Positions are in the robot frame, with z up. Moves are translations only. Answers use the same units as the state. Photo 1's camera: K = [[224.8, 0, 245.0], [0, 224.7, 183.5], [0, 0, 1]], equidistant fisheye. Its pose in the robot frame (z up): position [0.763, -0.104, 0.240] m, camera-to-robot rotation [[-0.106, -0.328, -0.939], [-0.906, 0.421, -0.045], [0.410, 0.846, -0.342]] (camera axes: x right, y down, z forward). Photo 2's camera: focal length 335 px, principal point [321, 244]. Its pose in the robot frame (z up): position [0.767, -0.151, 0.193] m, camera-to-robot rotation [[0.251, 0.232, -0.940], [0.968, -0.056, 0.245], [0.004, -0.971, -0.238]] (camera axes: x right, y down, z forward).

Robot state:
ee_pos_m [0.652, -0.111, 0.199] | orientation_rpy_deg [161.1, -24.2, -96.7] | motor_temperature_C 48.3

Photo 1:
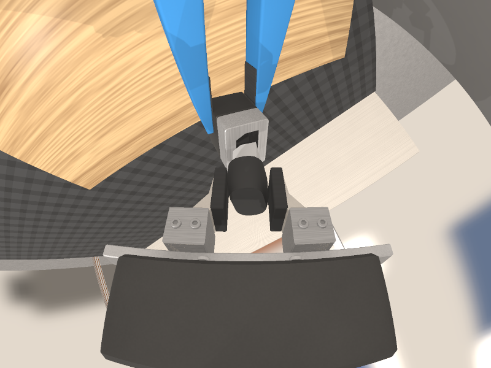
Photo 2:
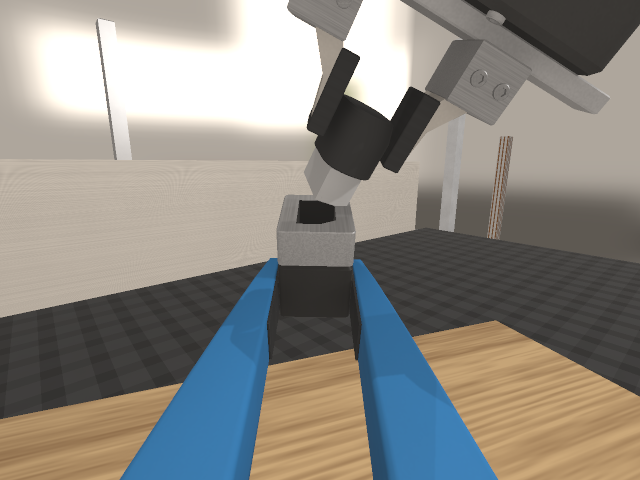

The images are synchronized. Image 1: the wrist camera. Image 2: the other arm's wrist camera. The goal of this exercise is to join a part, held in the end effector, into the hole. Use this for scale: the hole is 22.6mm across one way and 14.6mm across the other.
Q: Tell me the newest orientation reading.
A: [161.1, -24.2, -96.7]

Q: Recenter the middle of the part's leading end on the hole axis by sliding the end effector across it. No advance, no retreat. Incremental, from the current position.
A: [0.000, -0.003, 0.000]
